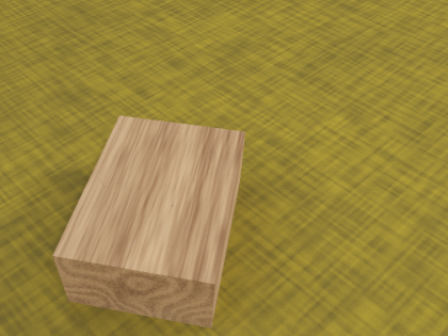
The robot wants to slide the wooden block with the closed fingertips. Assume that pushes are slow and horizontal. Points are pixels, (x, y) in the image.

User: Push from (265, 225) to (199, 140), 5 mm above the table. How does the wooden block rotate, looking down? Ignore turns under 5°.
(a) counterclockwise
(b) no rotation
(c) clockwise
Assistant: a
